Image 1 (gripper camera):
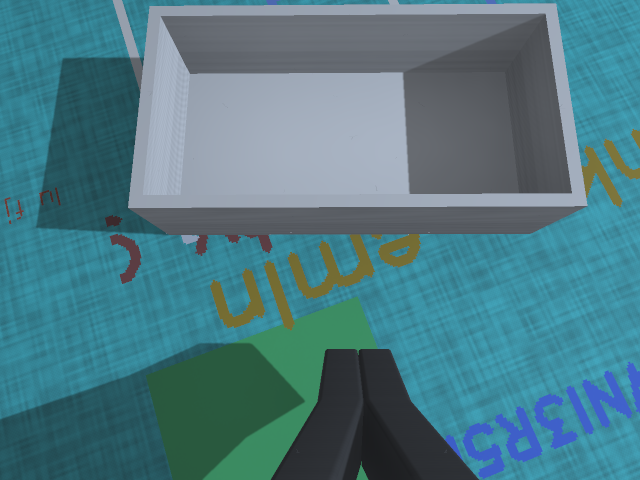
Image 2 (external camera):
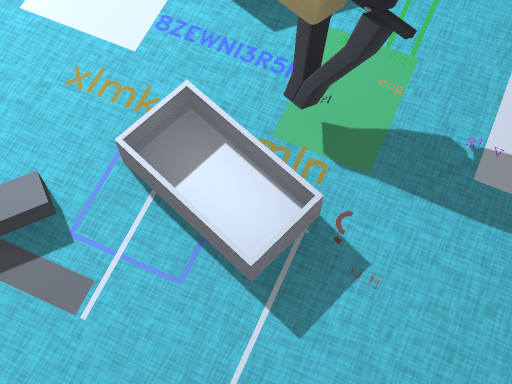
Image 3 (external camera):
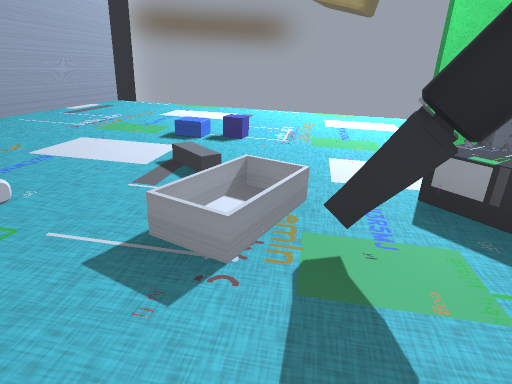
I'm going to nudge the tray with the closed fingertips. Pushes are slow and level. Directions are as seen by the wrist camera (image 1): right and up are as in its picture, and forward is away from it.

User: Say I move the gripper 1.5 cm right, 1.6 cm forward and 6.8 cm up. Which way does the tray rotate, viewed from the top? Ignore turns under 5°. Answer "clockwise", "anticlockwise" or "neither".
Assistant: anticlockwise
